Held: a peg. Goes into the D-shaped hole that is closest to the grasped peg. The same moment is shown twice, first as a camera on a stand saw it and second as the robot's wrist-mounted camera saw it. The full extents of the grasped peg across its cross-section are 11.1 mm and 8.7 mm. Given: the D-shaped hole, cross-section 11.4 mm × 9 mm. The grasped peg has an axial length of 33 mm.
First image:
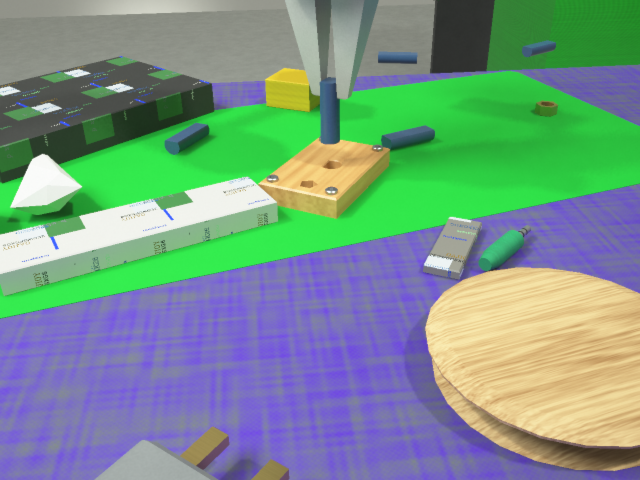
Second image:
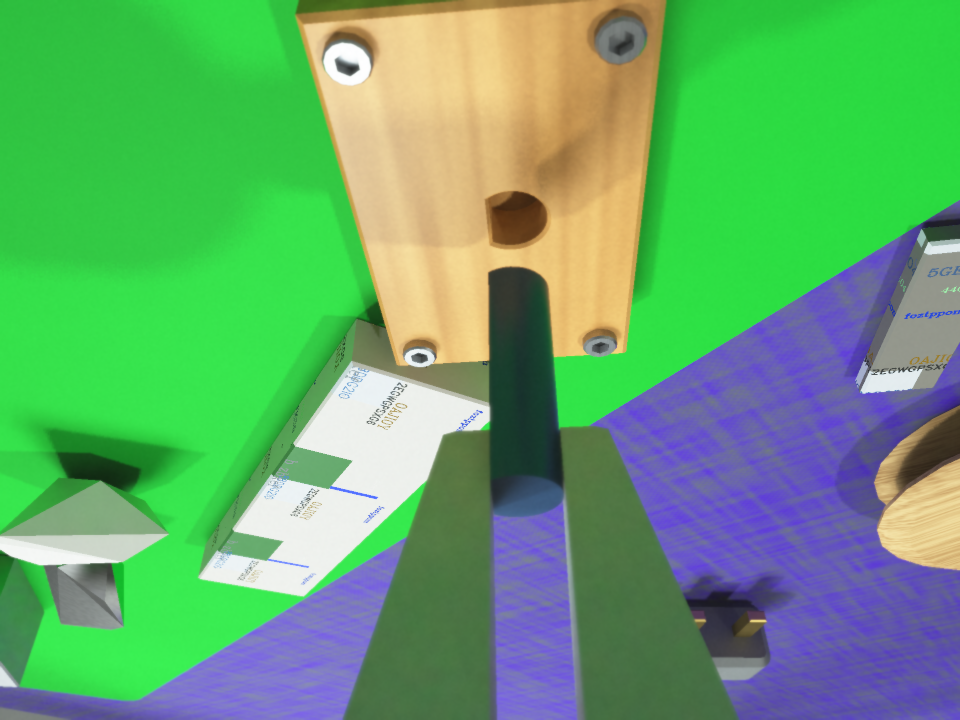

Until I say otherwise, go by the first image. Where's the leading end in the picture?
(329, 140)
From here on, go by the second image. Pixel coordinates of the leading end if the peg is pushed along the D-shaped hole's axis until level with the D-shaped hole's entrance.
(508, 226)
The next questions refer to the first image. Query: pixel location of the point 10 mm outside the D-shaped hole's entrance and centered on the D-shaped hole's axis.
(331, 147)
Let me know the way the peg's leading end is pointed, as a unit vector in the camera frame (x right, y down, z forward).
[0.02, 0.86, 0.50]
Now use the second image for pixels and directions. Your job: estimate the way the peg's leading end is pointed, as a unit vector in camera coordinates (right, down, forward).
[0.00, -0.80, 0.60]
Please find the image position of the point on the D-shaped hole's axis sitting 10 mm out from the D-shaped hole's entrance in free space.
(513, 267)
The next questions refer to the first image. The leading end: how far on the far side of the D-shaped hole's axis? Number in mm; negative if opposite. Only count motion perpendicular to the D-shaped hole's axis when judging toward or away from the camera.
-0.6
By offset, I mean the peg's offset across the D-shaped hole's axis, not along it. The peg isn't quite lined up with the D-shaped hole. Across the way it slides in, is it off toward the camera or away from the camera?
toward
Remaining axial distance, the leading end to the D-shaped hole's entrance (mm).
14.1 mm
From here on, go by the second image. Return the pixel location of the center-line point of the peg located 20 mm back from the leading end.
(515, 406)
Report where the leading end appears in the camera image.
(511, 292)
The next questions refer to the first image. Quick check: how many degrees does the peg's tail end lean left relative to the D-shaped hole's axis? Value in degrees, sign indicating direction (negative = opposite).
0
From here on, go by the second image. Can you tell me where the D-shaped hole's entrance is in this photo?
(511, 221)
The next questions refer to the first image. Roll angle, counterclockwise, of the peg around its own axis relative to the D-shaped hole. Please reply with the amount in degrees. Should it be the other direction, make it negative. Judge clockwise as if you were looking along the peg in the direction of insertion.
-1
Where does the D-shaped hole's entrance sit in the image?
(331, 164)
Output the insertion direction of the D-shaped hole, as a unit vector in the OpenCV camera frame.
[0.01, 0.86, 0.51]
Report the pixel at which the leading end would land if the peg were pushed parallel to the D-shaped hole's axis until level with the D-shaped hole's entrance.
(329, 164)
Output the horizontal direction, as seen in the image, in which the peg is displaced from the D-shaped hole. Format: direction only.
left
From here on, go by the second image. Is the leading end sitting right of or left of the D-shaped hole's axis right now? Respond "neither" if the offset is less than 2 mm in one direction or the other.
neither
